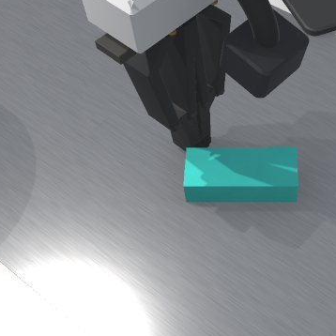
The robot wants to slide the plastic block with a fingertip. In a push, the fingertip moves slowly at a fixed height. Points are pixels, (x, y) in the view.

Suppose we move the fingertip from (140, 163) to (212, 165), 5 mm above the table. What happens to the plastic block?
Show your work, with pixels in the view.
In the view, it goes mostly right.
The center of mass is at (241, 174). Projected to the push's height, it's at (241, 179).
The push's line passes above the center of mass.
Pushing right, above the center of mass, turns it clockwise.
Answer: It slides, and turns clockwise by about 15° (seen from above).
